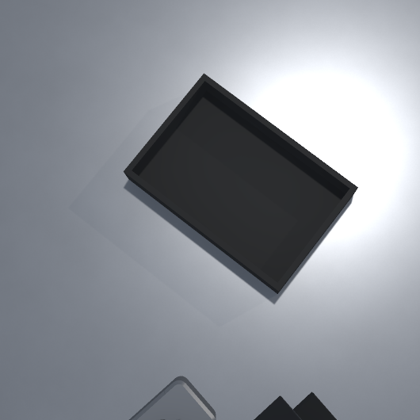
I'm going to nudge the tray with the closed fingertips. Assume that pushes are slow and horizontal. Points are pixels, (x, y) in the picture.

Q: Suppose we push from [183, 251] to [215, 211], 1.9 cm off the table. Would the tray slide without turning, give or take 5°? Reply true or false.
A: true

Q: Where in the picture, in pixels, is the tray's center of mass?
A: [240, 184]

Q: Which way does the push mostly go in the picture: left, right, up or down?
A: up
